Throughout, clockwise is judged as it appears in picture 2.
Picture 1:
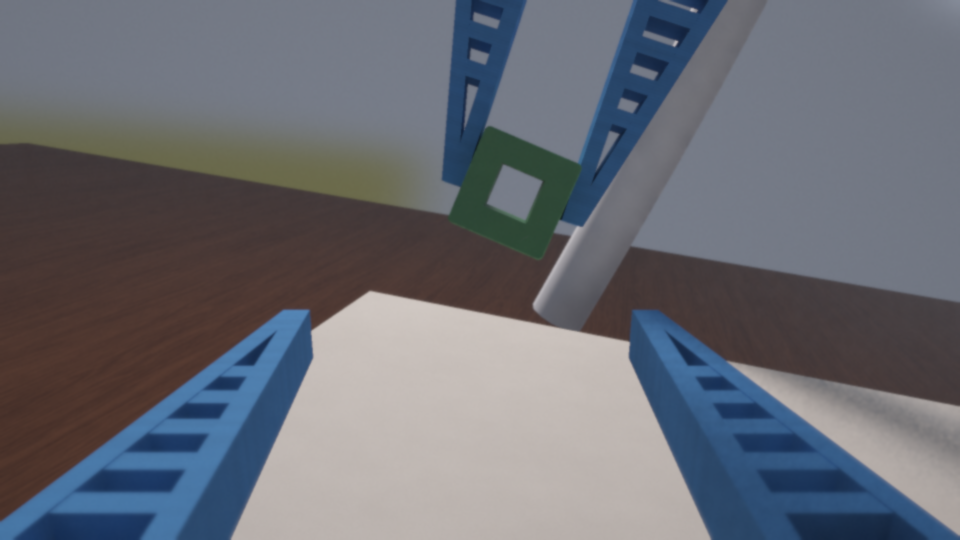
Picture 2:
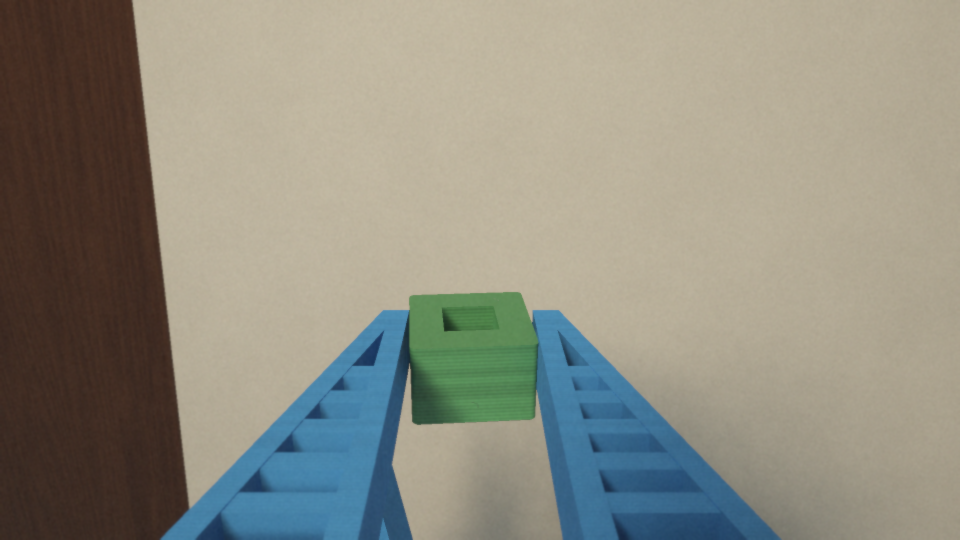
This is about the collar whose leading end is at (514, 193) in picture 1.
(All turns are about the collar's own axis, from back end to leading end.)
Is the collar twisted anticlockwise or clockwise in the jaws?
anticlockwise
